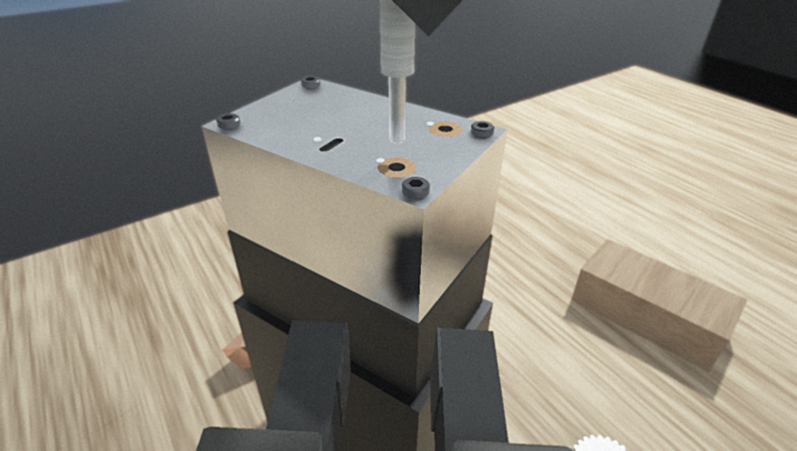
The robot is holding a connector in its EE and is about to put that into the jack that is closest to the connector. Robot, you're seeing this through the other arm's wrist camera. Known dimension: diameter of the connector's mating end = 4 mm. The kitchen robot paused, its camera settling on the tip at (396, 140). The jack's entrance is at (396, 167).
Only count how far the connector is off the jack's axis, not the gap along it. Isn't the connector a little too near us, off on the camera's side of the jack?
No

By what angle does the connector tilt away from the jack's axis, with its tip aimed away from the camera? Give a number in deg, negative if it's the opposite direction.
0
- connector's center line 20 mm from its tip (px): (397, 62)
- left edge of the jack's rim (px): (388, 167)
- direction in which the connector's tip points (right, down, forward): [0.00, 0.79, 0.61]
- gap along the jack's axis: 5.0 mm
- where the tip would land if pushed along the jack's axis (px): (396, 158)
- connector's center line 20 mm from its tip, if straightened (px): (397, 62)
